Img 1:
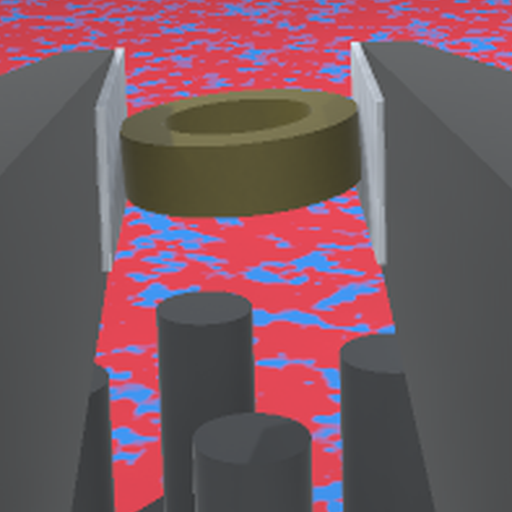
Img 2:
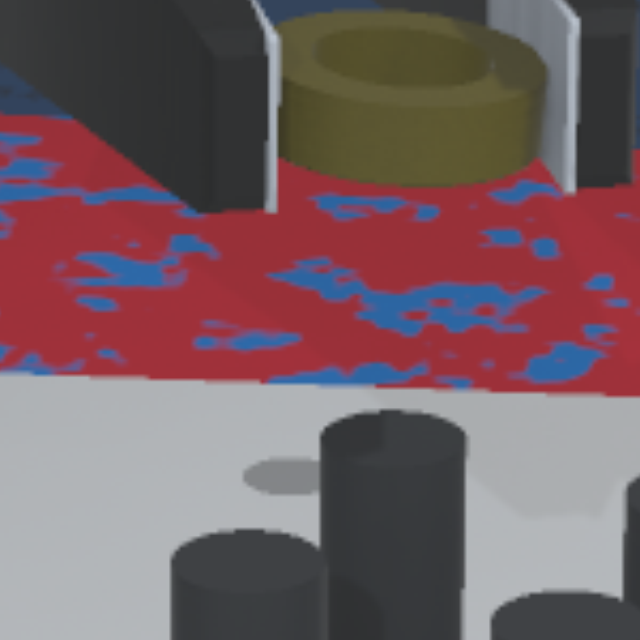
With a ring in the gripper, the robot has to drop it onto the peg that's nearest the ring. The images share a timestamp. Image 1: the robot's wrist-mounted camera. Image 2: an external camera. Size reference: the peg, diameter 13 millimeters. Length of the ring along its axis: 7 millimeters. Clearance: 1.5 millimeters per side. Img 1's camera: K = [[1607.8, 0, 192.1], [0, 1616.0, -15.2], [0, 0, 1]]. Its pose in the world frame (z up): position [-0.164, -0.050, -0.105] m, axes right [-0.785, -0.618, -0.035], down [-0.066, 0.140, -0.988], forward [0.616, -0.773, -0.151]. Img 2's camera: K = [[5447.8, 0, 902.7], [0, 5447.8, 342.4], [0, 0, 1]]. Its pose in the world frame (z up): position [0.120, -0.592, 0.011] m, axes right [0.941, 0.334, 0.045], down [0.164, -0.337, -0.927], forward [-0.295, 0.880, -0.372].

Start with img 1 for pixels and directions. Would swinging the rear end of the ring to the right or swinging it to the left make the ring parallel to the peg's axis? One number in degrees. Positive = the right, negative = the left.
4
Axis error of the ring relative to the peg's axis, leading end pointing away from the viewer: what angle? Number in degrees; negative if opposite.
-1
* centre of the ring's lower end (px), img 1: (244, 184)
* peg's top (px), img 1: (251, 437)
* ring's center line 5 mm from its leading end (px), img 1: (239, 138)
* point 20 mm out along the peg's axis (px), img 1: (246, 260)
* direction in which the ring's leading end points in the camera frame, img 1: [0.10, 0.99, 0.14]
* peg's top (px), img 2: (393, 438)
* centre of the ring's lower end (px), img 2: (396, 137)
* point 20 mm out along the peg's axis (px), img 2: (395, 228)
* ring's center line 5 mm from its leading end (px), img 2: (400, 83)
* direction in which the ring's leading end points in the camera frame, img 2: [-0.11, 0.93, 0.36]
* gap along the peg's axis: 28 mm
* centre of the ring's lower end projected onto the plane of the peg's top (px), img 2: (392, 437)
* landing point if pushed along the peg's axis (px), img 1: (252, 437)
